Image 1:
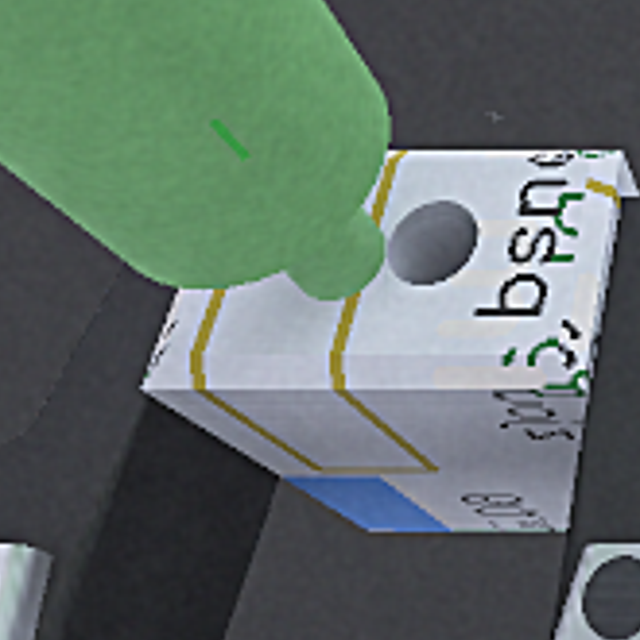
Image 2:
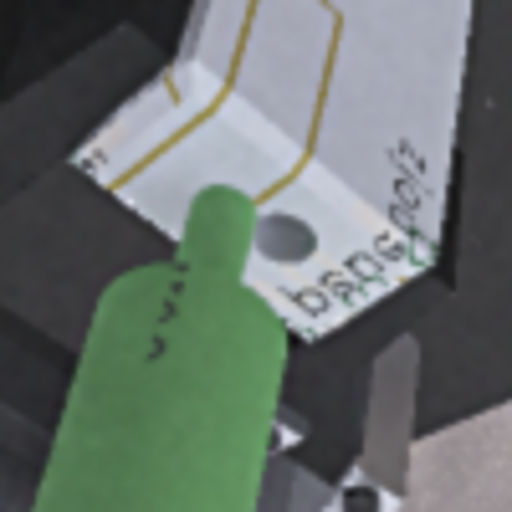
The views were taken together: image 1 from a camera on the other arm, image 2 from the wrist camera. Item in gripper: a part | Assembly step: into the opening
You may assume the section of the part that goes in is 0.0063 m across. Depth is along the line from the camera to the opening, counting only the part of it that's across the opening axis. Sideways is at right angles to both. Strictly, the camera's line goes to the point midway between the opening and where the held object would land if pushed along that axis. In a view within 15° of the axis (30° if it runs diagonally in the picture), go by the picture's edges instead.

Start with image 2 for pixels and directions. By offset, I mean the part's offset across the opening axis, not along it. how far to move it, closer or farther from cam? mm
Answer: farther, 2 mm
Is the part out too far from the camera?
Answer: No
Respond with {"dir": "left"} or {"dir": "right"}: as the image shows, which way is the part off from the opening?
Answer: {"dir": "left"}
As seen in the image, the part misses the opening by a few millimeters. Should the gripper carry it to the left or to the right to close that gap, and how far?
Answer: To the right, 6 mm
